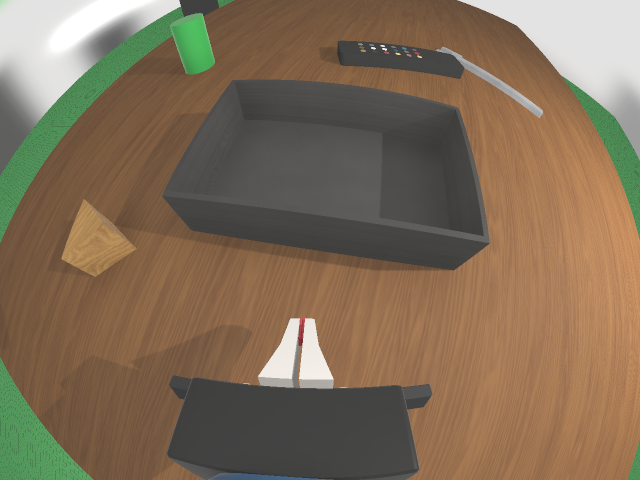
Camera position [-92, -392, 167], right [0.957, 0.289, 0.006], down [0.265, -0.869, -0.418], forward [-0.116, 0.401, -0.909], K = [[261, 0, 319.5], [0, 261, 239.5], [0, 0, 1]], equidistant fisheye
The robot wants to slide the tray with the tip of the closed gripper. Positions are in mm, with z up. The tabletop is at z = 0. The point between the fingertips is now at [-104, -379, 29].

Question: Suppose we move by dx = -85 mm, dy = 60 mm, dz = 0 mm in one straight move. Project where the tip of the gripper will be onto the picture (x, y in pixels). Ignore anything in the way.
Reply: [212, 193]

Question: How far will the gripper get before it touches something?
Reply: About 76 mm
